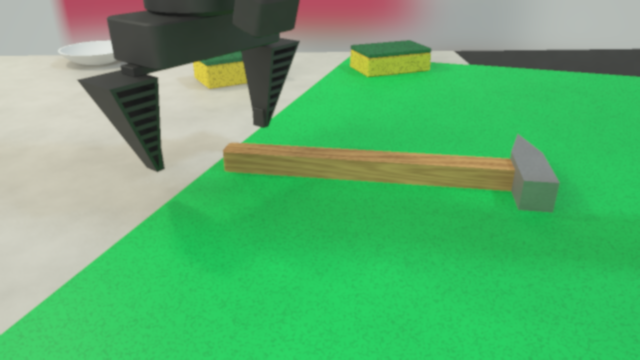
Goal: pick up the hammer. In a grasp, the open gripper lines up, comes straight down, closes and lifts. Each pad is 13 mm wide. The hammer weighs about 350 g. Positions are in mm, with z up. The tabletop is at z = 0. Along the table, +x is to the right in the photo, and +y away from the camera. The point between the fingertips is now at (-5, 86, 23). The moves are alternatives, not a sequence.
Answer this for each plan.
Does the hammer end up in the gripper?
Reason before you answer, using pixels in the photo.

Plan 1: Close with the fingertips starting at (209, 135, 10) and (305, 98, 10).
Open fingertips: (462, 135) and (589, 151)
Their height above the table: 10 mm
Way in: clear.
Between the pads: nothing. They close 6 mm to the side of it.
Answer: No.

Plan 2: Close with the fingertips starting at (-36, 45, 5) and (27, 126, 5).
Open fingertips: (163, 188) and (259, 146)
Their height above the table: 5 mm
Way in: clear.
The fingers overlap it by 12 mm from their tips.
They meet a corner or a slope.
That's too steep for friction to hold.
Answer: No.
